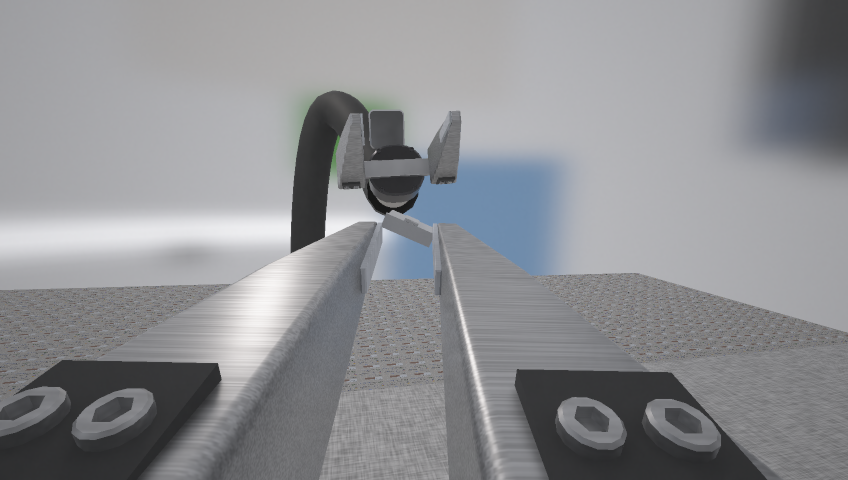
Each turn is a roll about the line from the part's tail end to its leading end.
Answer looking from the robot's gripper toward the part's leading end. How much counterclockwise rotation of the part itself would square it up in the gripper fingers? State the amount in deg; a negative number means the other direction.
22

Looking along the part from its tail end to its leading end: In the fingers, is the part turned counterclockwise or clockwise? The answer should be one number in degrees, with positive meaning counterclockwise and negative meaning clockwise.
-22

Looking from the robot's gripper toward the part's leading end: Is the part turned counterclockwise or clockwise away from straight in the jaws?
Clockwise

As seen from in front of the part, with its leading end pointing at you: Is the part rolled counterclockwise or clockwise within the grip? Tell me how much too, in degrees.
Counterclockwise, 22°
